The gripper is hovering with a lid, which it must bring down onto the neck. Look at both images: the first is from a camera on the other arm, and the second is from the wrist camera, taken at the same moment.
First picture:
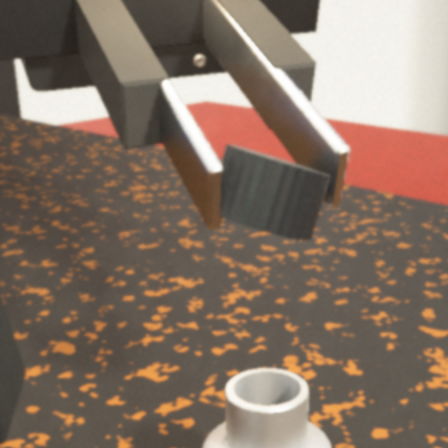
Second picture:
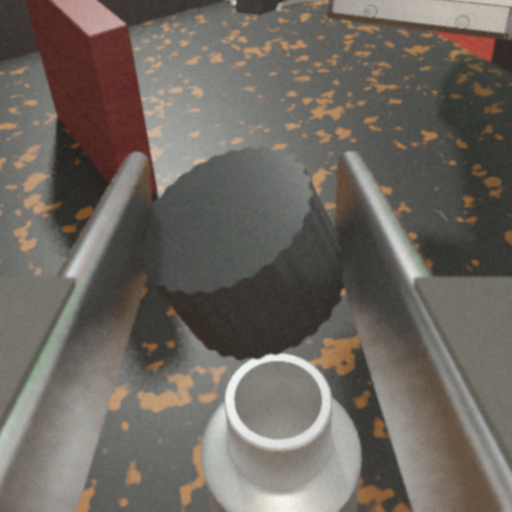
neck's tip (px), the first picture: [267, 388]
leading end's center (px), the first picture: [259, 223]
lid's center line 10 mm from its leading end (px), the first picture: [270, 189]
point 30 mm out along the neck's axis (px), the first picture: [267, 295]
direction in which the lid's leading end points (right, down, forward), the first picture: [-0.29, 0.94, 0.19]
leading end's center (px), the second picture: [264, 282]
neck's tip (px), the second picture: [277, 397]
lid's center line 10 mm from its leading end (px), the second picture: [242, 246]
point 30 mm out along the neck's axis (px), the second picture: [273, 311]
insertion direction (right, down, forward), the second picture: [0.07, 0.81, 0.59]
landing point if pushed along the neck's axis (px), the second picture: [273, 433]
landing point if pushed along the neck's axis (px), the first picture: [260, 373]

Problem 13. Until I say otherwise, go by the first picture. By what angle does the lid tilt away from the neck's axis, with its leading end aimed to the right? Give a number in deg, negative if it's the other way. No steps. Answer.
-17

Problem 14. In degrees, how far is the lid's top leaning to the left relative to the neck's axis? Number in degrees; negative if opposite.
-17

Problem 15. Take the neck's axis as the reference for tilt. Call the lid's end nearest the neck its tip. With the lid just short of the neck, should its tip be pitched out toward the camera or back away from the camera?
Back away from the camera

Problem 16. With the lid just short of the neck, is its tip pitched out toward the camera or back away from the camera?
Out toward the camera

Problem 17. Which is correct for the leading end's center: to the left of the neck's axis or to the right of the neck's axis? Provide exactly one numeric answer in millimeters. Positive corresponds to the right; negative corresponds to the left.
-2.0

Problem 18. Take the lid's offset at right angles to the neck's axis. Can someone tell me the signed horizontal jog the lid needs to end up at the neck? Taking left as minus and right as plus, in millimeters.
+2.0 mm

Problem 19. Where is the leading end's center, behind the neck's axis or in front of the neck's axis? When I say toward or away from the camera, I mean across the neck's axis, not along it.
behind

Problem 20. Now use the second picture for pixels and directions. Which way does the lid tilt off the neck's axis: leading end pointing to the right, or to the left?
right

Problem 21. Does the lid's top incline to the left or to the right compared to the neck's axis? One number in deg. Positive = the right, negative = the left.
-20

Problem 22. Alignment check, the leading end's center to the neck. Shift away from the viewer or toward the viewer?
away

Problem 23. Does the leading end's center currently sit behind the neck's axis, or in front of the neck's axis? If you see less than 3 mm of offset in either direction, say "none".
in front
